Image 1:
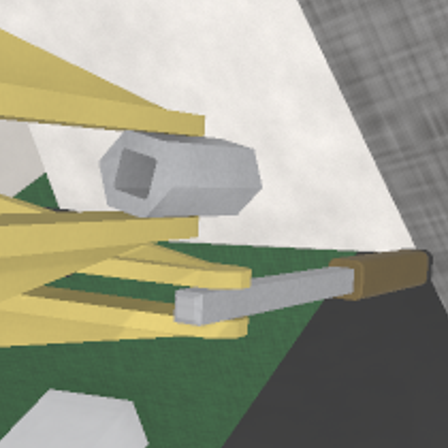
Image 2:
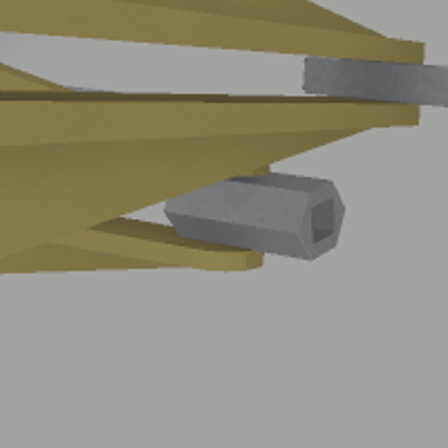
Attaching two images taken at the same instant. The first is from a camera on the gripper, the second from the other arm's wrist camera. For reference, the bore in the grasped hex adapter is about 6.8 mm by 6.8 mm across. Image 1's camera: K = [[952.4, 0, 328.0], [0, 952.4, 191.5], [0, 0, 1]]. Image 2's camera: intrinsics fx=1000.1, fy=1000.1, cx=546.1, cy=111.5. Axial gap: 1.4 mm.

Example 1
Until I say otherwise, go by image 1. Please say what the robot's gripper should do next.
Roll the grasped hex adapter 12 deg counterclockwise, as seen from its rear end. Move the grasped hex adapter 24 mm down in the image and 13 mm away from the camera. Then push it straight on.
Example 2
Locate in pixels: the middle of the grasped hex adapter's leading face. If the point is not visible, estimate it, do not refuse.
(229, 176)
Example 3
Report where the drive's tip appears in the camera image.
(185, 308)
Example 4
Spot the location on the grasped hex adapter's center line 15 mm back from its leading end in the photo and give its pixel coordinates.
(186, 175)
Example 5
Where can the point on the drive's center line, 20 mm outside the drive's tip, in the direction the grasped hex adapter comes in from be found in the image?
(119, 320)
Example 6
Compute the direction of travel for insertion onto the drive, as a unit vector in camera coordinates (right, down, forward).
[0.43, 0.01, 0.90]
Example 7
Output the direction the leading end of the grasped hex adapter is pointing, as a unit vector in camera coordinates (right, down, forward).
[0.41, 0.00, 0.91]
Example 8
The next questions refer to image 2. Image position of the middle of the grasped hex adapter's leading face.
(323, 220)
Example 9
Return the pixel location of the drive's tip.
(311, 74)
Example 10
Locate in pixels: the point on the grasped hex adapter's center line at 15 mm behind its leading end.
(255, 209)
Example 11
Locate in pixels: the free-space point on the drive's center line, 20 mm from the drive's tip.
(214, 65)
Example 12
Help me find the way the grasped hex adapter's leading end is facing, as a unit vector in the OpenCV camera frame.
[0.92, 0.09, -0.38]
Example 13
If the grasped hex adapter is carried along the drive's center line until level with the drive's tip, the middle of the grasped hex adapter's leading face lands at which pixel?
(330, 221)
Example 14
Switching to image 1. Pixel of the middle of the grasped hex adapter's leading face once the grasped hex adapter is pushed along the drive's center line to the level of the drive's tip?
(233, 176)
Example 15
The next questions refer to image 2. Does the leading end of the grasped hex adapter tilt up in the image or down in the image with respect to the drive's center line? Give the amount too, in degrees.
0 deg
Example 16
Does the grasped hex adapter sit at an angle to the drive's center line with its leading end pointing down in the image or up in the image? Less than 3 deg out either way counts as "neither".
neither
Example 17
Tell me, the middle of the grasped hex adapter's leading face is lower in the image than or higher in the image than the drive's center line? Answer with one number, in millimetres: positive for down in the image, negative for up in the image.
25
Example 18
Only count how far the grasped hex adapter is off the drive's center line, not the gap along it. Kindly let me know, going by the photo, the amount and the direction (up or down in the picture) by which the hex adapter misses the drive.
Down, 25 mm
